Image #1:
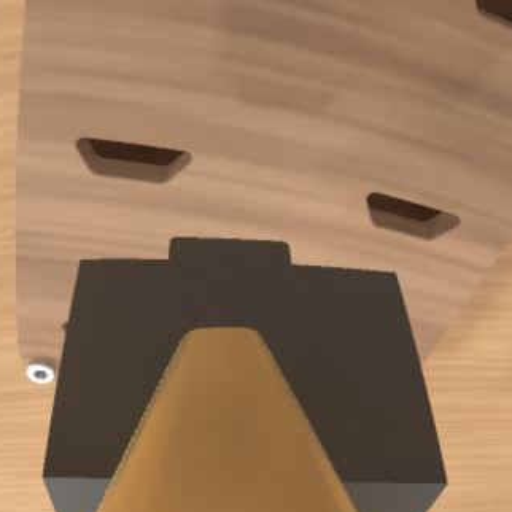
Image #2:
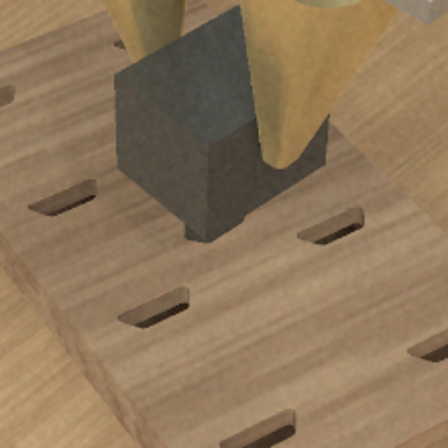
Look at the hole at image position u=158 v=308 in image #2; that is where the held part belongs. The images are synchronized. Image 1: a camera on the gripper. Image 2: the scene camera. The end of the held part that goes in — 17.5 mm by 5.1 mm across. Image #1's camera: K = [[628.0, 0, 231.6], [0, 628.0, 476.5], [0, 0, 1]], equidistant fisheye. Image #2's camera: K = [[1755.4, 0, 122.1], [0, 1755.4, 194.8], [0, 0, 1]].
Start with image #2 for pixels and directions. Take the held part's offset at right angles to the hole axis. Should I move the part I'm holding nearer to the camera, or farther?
I should move it nearer.

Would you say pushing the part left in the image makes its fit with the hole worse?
No

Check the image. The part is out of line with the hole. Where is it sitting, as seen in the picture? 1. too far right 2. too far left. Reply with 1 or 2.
1

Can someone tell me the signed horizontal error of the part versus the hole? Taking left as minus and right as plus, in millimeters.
+14.4 mm

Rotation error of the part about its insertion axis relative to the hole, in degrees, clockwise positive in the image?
-9
